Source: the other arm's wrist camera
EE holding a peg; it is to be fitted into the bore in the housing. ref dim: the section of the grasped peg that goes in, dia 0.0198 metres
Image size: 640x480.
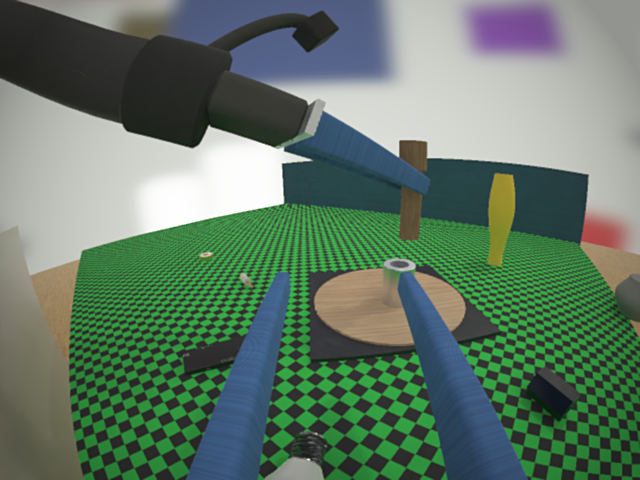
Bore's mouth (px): (399, 264)
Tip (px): (408, 237)
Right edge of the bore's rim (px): (409, 264)
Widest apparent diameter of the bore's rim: 20 px
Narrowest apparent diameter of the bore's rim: 7 px
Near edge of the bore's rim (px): (399, 267)
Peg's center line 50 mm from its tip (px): (412, 186)
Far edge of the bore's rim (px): (400, 260)
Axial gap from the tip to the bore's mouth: 27 mm
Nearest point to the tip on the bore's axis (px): (401, 238)

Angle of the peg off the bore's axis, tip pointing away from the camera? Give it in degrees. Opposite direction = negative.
+2

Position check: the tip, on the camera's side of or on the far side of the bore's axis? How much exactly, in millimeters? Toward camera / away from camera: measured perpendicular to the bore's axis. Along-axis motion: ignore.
Can't tell exactly from this view: probably between 3 mm to the camera's side and 10 mm to the far side. I'd look again from closer, or from another side.

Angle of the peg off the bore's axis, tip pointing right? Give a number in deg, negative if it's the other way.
-2
